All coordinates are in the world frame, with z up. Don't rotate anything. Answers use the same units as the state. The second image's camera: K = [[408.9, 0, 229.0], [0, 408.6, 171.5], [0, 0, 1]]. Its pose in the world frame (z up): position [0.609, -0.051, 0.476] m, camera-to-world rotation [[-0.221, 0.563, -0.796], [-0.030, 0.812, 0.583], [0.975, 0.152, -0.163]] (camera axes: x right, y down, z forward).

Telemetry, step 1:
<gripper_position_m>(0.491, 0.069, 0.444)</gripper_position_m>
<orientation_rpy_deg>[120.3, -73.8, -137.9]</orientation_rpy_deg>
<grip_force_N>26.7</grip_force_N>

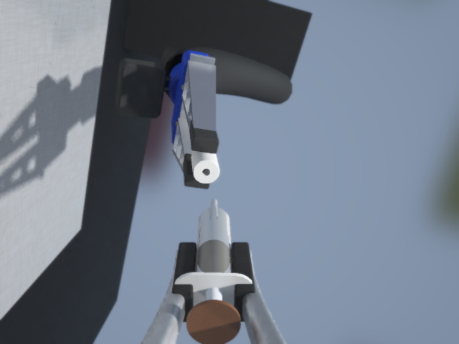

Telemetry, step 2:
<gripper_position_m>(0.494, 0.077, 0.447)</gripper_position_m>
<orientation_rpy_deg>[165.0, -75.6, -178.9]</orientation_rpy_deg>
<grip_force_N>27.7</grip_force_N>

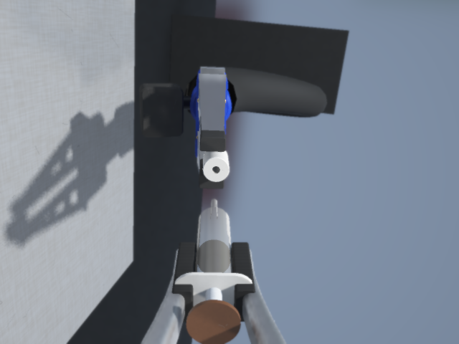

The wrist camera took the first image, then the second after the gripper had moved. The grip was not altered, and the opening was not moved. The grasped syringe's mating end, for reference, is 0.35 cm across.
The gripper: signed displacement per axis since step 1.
(0.003, 0.008, 0.003)

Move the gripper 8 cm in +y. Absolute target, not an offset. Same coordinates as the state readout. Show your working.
Now at (0.494, 0.077, 0.447)
Move by (0.000, 0.080, 0.000)
x: 0.494 + 0.000 = 0.494
y: 0.077 + 0.080 = 0.157
z: 0.447 + 0.000 = 0.447
Final answer: (0.494, 0.157, 0.447)

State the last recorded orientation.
[165.0, -75.6, -178.9]
